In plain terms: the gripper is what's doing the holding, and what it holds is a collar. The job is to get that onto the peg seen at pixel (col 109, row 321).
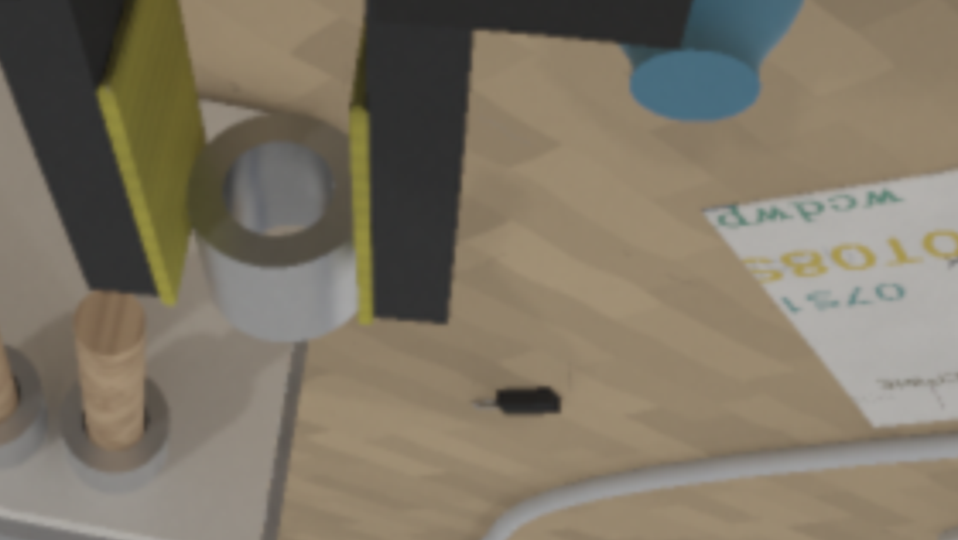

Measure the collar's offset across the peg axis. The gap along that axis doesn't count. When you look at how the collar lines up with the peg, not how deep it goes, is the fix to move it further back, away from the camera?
Yes

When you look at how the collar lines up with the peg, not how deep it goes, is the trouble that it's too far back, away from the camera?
No

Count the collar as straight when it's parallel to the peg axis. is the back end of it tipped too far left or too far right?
left

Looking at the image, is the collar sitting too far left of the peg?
No

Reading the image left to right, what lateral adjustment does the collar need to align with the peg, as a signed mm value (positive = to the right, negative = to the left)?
-17.0 mm

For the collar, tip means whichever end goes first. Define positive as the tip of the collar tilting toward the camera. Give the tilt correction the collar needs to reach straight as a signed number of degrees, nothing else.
-7

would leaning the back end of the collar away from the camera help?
no

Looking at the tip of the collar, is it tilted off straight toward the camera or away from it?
Toward
